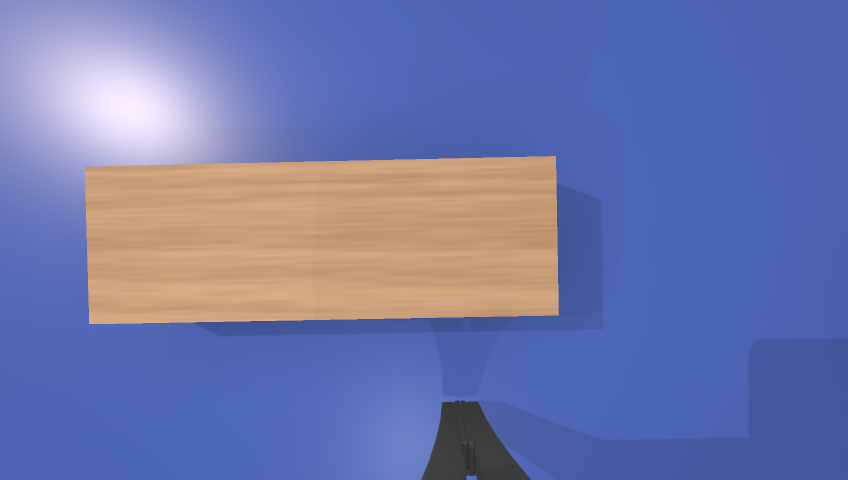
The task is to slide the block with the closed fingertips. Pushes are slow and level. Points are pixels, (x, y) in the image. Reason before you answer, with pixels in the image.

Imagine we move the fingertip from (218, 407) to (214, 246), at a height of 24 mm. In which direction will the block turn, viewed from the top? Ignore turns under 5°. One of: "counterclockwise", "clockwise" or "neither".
Center of mass: (333, 240)
Looking along the push, its line passes 37 mm left of the center of mass.
Pushing on the left turns it clockwise.
Answer: clockwise
